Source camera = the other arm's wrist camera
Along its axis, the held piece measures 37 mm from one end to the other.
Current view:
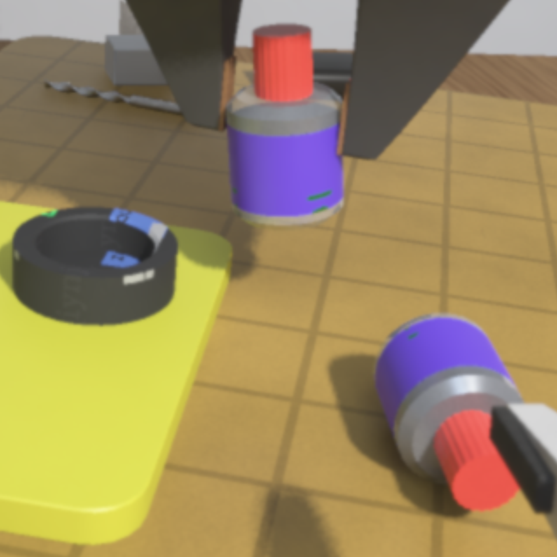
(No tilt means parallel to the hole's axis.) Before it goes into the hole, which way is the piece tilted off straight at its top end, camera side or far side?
Far side

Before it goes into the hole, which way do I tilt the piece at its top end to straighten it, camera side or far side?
Camera side

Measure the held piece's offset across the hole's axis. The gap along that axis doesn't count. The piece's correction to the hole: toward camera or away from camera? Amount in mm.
Toward camera, 1.4 mm.

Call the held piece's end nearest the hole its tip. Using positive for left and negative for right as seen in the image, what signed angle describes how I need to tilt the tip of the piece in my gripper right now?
8°

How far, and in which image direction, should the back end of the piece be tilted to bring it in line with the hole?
8° to the right

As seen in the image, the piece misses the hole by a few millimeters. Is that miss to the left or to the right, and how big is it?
To the right, 38.0 mm

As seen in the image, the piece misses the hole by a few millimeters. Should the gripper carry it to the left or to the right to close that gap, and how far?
To the left, 38.0 mm

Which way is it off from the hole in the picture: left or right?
Right
